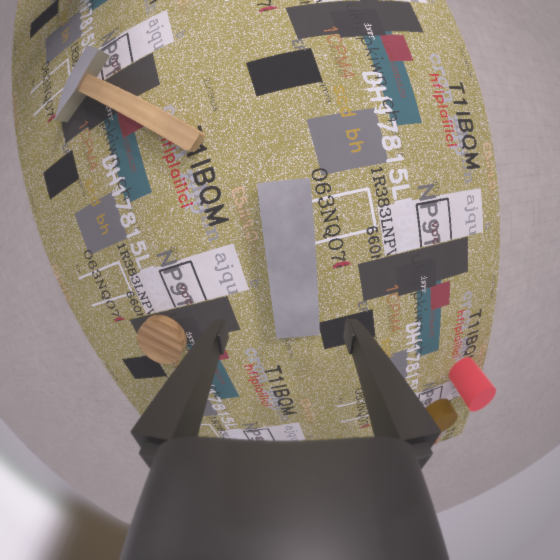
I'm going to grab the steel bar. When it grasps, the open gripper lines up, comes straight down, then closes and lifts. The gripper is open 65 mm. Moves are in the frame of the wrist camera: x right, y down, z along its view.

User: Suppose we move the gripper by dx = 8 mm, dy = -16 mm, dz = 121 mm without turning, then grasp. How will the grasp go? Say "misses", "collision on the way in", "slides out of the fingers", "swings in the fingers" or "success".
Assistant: swings in the fingers

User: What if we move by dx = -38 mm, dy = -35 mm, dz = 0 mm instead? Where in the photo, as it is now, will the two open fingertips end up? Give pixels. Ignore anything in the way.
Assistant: [164, 266] and [275, 264]

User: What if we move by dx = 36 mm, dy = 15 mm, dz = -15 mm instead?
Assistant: [294, 362] and [412, 356]

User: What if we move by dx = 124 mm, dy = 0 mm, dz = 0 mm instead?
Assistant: [432, 323] and [501, 316]

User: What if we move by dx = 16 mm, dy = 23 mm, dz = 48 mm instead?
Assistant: [262, 347] and [348, 345]

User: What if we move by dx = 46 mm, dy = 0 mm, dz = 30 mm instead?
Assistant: [305, 320] and [396, 317]

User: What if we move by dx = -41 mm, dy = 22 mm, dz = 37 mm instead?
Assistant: [184, 346] and [272, 350]

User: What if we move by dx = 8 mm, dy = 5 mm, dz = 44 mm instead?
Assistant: [250, 324] and [340, 323]

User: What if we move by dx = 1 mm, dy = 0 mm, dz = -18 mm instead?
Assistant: [223, 334] and [355, 334]
